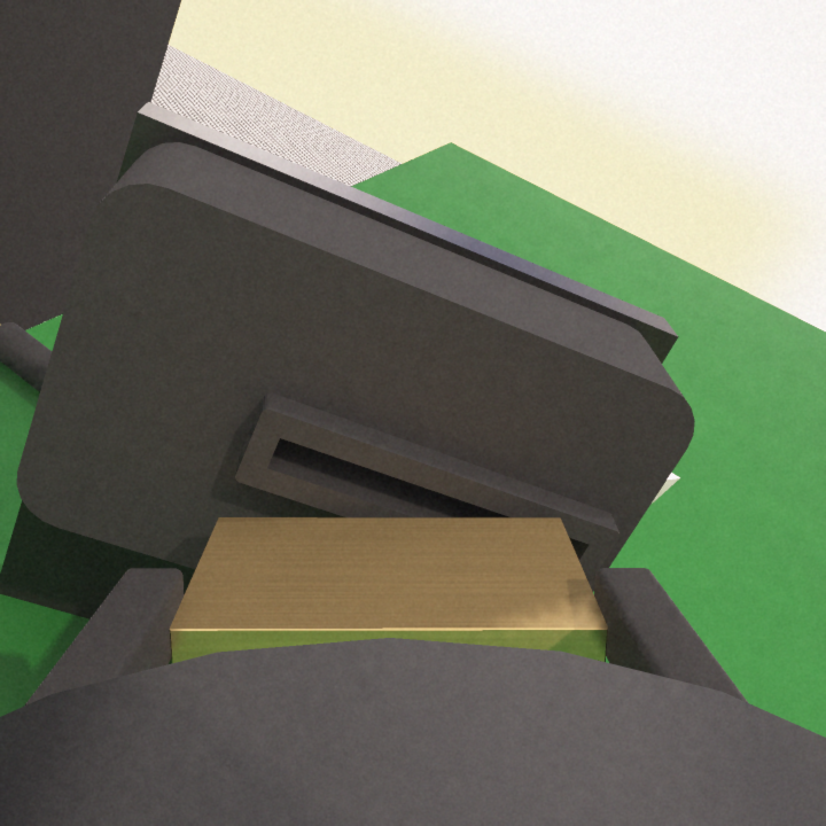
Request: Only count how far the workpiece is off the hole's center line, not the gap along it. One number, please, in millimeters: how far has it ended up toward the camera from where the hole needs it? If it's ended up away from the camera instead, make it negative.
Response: -2 mm

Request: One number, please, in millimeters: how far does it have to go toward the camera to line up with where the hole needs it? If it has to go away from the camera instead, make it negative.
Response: +2 mm

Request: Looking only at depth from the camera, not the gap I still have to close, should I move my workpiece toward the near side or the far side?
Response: Toward the near side.

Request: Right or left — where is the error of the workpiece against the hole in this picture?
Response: Left

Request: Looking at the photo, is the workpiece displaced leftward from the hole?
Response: Yes

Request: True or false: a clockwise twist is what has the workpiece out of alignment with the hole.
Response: False

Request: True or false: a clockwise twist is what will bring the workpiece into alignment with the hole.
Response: True

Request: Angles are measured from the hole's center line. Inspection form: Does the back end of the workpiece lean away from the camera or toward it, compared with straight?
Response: The back end leans 12° toward the camera.

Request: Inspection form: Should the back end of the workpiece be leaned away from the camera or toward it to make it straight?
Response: The back end should be leaned 12° away from the camera.

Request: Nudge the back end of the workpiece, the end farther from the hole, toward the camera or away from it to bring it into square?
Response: Away from it
